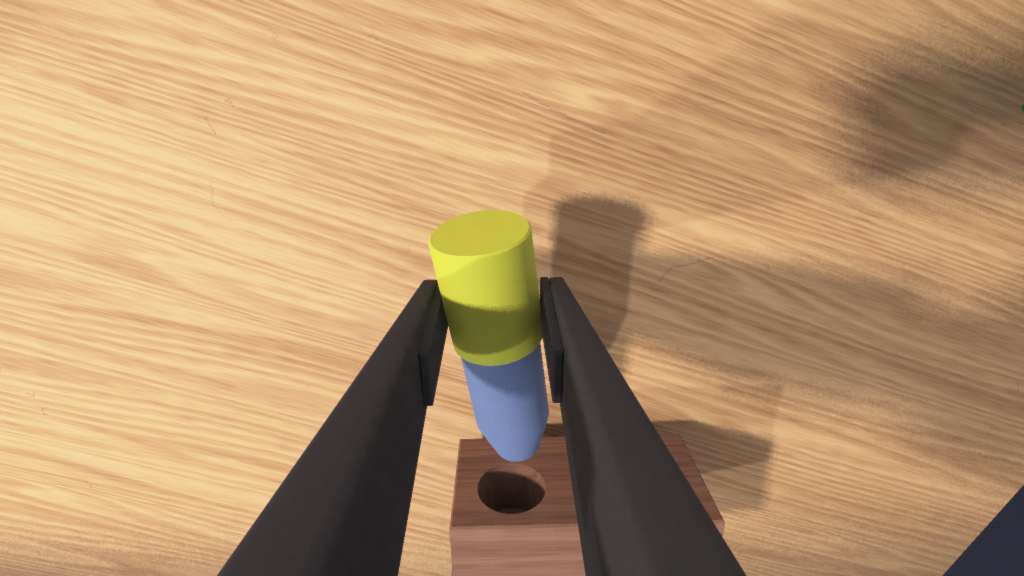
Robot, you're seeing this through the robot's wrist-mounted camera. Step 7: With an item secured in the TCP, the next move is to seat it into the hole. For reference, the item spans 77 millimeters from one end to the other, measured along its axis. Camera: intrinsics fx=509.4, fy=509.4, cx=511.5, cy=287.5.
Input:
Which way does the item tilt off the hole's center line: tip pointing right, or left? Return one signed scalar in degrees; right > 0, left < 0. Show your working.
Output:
Tip at [517, 443]
50 mm back along its center line: [495, 319]
If it were straight, that would be at [516, 301]
The difference has a component of 20.8 px left
At about 3.59 px/mm, that's 20.8 / 3.59 = 5.8 mm
Its rear end leans asin(5.8 / 50) = 7° that way, so its tip points right
Answer: 7
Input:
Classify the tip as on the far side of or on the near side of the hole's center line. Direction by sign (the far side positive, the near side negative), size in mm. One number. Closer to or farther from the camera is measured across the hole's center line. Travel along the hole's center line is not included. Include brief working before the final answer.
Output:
Tip at [517, 443], hole at [511, 487]
Gap along the axis ≈ 19.4 mm
Pushed straight in, it lands at [518, 490]
Its miss has a component of 3.0 px to the near side
Scale that way ≈ 2.18 px/mm
Offset = 3.0 / 2.18 = 1.4 mm
Answer: -1.4
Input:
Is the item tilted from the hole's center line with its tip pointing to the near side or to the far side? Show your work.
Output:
If it were straight, the item would be seen about 51° from end-on
It's seen about 41° from end-on
Its rear end leans 51 - 41 = 10° to the near side, so its tip points to the far side
Answer: Far side
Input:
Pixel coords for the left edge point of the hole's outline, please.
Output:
[477, 487]
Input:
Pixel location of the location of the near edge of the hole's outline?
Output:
[511, 513]
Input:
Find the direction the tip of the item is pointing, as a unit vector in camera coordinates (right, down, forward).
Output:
[0.13, 0.83, 0.54]
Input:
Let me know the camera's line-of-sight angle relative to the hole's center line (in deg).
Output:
47
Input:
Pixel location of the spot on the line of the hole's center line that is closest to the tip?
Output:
[510, 440]
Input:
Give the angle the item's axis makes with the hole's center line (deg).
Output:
13
